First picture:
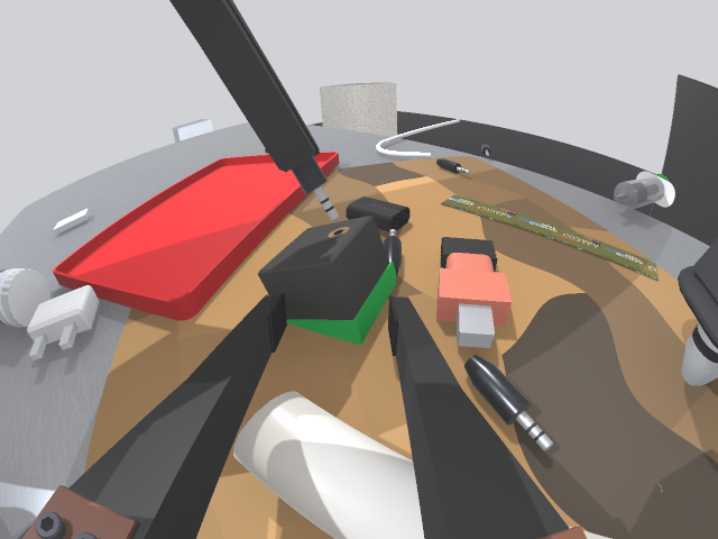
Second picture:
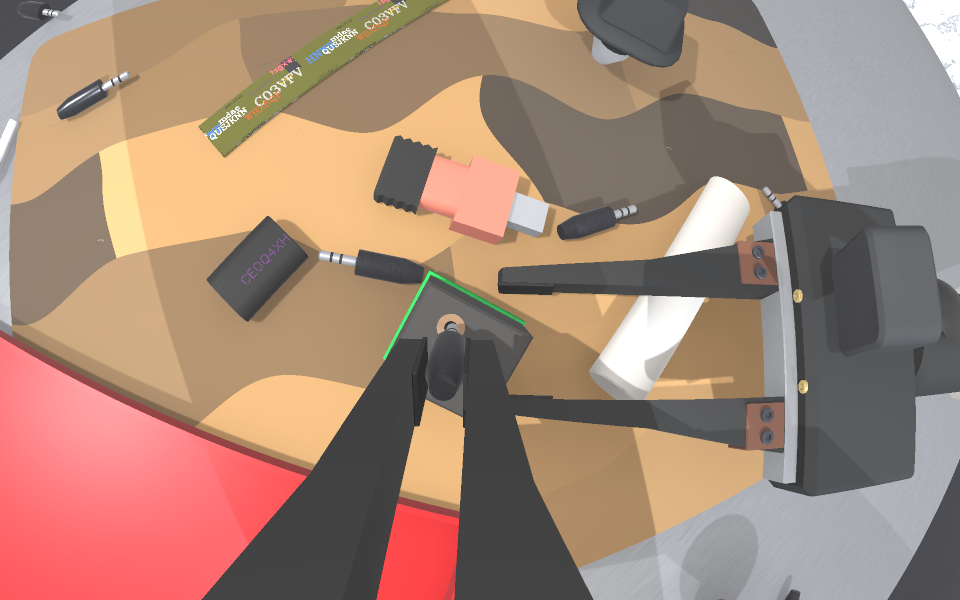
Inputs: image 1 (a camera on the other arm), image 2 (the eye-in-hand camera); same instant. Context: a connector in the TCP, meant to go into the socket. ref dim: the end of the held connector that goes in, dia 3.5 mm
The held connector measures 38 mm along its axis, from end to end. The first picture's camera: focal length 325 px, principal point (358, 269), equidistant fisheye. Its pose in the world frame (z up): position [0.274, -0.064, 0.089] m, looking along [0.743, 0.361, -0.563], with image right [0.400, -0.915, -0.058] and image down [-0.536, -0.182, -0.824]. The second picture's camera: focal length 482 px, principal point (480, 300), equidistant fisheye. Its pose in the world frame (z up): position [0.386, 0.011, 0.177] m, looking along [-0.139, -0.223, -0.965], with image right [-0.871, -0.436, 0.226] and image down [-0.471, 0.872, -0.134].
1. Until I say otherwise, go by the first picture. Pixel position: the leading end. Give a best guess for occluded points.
(335, 219)
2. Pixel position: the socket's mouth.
(338, 232)
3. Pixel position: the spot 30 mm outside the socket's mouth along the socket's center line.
(308, 158)
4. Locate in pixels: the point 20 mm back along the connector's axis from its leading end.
(308, 173)
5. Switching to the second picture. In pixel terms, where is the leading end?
(452, 328)
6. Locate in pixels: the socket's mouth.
(450, 327)
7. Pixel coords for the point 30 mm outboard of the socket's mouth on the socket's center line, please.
(453, 352)
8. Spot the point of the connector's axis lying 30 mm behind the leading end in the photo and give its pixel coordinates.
(445, 373)
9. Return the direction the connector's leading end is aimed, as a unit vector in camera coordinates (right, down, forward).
[0.01, -0.30, 0.95]
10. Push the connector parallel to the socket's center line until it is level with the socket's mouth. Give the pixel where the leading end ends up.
(452, 324)
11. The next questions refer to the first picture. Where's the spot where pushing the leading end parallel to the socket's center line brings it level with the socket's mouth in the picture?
(340, 231)
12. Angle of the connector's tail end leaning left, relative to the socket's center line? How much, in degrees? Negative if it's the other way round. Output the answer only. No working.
8
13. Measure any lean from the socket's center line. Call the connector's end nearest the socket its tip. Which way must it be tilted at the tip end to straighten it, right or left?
left
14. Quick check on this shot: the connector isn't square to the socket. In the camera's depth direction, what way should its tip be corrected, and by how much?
Away from the camera, 6°
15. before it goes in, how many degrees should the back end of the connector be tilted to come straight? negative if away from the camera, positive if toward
+6°
